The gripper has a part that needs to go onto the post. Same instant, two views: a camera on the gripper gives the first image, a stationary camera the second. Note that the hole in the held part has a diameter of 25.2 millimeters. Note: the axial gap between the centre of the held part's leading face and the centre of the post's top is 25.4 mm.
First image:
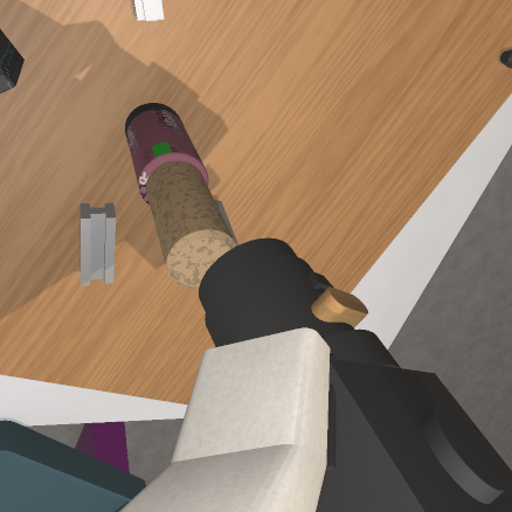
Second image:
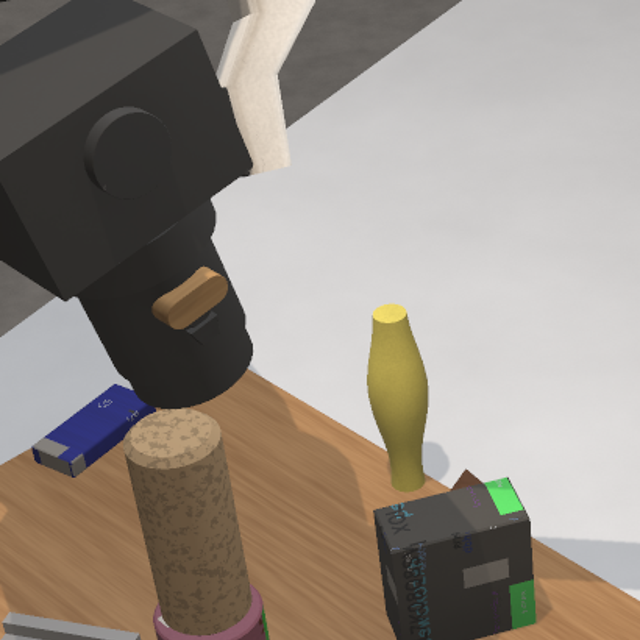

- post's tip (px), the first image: (204, 263)
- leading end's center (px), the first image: (248, 276)
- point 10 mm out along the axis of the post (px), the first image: (211, 281)
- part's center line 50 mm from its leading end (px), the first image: (341, 436)
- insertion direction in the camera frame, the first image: [-0.44, -0.46, 0.77]
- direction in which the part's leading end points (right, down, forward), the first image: [-0.52, -0.59, 0.61]
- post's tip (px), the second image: (170, 432)
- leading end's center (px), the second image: (193, 366)
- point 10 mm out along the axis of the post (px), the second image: (163, 398)
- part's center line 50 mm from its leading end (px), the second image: (108, 193)
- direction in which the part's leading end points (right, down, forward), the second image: [0.20, 0.69, 0.70]
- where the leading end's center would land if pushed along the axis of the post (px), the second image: (210, 453)
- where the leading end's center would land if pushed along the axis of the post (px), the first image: (226, 229)
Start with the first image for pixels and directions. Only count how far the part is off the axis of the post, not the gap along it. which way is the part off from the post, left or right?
right
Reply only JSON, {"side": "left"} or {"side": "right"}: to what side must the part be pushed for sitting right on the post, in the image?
{"side": "left"}
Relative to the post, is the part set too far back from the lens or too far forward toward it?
Too far forward toward the lens, 9.1 mm.
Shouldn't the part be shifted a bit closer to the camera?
No
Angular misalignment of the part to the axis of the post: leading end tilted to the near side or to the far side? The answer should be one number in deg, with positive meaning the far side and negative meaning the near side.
-12
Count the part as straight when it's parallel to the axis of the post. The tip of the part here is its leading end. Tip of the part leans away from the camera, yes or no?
No
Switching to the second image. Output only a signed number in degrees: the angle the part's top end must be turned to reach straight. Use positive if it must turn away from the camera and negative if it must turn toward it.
3
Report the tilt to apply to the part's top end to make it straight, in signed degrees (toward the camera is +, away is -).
-3°
